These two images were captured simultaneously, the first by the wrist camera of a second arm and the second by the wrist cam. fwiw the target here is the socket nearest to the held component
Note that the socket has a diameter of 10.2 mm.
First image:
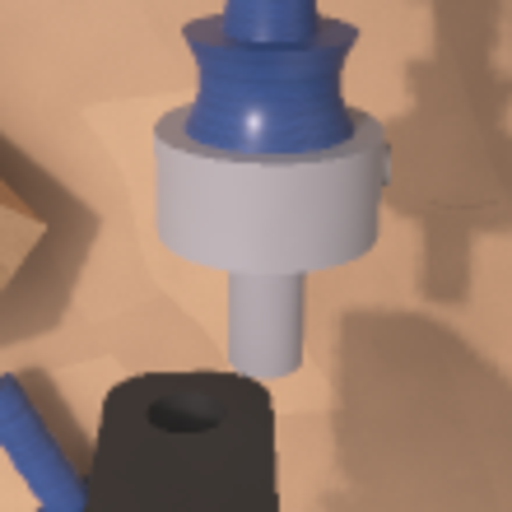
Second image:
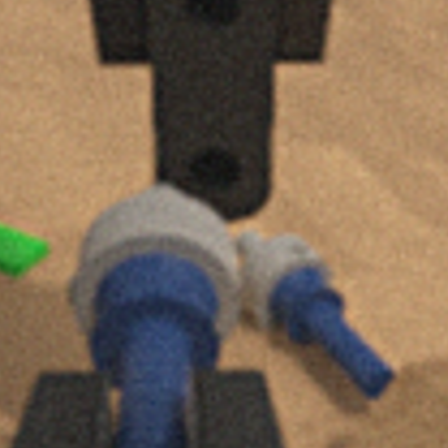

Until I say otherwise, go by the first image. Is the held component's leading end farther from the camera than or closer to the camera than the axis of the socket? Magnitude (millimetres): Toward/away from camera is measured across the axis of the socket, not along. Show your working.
The first image: leading end at (265, 361), socket at (186, 412)
The second image: leading end at (159, 207), socket at (213, 172)
Let g be the gap along the axis, d the offset away from the first image's camera, and s the offset to the right in the first image
s ≈ 10.0 mm
In the first image it looks 6.4 mm out along the axis: 0.86 g + 0.51 d - 0.02 s = 6.4
In the second image it looks 5.7 mm out along the axis: 0.49 g + 0.87 d - 0.03 s = 5.7
Solving: g = 5.4 mm, d = 3.9 mm
Answer: 3.9 mm farther

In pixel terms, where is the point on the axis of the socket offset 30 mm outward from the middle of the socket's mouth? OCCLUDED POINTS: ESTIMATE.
(181, 189)

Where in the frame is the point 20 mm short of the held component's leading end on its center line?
(267, 215)

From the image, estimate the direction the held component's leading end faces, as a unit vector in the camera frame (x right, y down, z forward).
[0.00, 0.78, 0.62]

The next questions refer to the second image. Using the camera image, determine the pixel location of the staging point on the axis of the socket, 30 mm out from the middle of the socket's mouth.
(218, 263)

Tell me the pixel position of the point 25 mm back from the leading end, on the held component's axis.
(156, 283)

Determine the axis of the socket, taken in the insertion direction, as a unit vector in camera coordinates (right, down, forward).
[-0.02, -0.62, 0.78]

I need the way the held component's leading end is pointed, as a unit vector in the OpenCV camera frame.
[-0.02, -0.61, 0.79]

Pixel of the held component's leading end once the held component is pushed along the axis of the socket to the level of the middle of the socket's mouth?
(159, 192)

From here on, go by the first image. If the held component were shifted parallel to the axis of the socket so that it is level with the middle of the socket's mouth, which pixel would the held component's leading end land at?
(264, 397)
